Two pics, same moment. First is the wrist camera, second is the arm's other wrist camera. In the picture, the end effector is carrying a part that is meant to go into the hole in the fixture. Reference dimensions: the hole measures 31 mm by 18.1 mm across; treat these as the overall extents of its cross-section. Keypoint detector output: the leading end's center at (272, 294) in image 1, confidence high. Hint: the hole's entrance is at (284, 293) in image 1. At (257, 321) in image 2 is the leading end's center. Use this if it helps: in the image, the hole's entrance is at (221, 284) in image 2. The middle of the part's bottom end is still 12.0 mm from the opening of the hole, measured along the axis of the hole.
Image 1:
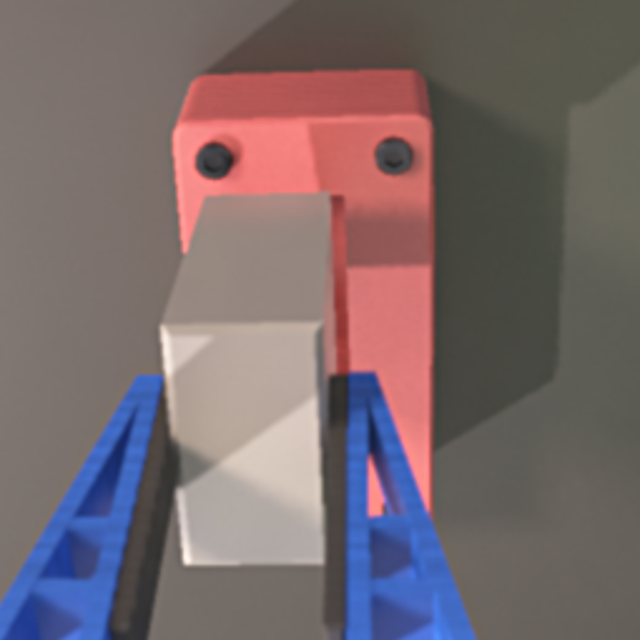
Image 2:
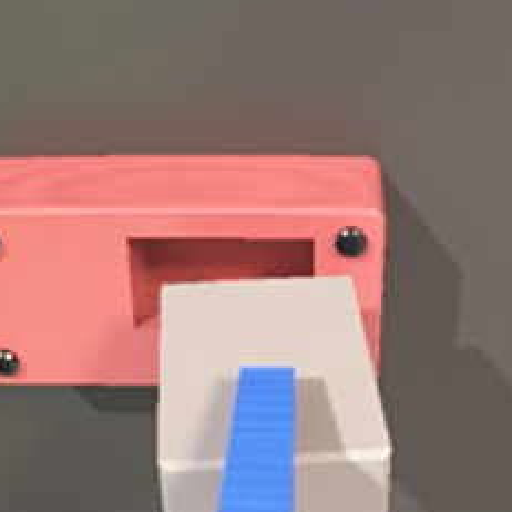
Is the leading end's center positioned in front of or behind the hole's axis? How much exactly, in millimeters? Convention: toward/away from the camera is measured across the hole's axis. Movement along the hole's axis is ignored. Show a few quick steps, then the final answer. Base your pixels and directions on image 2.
Image 2: leading end at (257, 321), hole at (221, 284)
Image 1: leading end at (272, 294), hole at (284, 293)
Let g be the gap along the axis, d the offset away from image 2's camera, and s the offset to the right in image 2
s ≈ 6.4 mm
In image 2 it looks 5.0 mm out along the axis: 0.53 g + 0.85 d - 0.03 s = 5.0
In image 1 it looks -1.6 mm across the axis (right is positive): 1.0 d - 0.01 s = -1.6
Solving: g = 12.3 mm, d = -1.5 mm
Answer: in front, 1.5 mm

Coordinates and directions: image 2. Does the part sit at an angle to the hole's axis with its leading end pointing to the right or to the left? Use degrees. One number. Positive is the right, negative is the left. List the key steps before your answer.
Leading end at (257, 321)
10 mm back along its center line: (260, 358)
If it were straight, that would be at (254, 358)
The difference has a component of 6.7 px to the right
At about 6.61 px/mm, that's 6.7 / 6.61 = 1.0 mm
Its rear end leans asin(1.0 / 10) = 6° that way, so its leading end points to the left
Answer: -6

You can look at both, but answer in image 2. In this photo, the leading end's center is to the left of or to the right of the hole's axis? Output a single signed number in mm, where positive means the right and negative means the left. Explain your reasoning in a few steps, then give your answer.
Leading end at (257, 321), hole at (221, 284)
Gap along the axis ≈ 12.0 mm
Pushed straight in, it lands at (260, 281)
Its miss has a component of 38.3 px to the right
Scale that way ≈ 5.98 px/mm
Offset = 38.3 / 5.98 = 6.4 mm
Answer: 6.4

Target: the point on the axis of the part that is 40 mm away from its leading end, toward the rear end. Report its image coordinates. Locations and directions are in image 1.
(251, 439)

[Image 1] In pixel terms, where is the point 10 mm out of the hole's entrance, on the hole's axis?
(281, 328)

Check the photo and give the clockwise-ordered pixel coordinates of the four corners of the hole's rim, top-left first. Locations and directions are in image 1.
(214, 198), (344, 194), (350, 382), (230, 385)

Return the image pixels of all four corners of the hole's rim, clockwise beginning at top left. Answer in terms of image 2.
(125, 237), (314, 238), (313, 330), (134, 329)

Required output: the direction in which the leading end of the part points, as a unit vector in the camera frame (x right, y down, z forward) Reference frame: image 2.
[-0.16, -0.60, 0.79]

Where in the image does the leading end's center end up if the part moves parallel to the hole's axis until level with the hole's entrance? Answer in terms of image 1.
(277, 253)

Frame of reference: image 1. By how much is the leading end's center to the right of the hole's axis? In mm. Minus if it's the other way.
-1.6

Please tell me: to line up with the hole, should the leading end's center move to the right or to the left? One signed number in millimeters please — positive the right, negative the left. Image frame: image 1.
1.6
